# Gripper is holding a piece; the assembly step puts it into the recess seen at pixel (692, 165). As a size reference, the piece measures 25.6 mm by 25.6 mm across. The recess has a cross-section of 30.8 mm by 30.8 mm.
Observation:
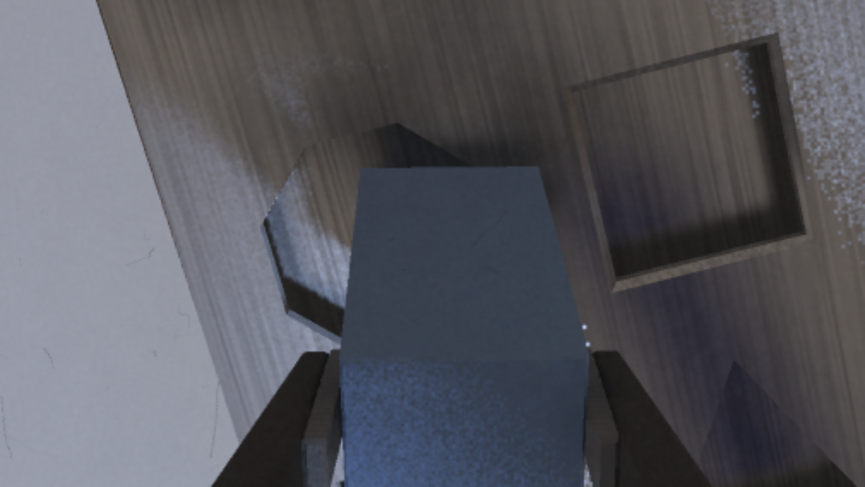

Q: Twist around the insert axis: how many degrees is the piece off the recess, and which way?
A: 14°, clockwise

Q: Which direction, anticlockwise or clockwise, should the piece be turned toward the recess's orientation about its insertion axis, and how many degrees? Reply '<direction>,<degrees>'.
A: anticlockwise,14

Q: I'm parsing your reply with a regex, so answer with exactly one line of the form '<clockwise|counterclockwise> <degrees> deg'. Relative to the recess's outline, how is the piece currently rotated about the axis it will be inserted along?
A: clockwise 14 deg

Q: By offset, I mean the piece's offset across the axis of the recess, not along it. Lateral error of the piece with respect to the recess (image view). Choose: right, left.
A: Left

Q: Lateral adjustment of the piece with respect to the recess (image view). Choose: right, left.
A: Right

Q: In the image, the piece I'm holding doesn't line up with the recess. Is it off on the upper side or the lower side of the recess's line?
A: lower

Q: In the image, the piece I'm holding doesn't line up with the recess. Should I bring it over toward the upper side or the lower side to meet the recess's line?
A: upper

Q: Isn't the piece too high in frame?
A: No

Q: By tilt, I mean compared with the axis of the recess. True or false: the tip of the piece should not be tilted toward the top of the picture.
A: True

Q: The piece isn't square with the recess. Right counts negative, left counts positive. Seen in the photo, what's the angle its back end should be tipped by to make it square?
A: 2°

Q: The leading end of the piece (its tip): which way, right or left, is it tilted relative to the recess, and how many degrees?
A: Left, 2°

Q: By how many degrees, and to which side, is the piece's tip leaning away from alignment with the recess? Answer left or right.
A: 2 degrees, left
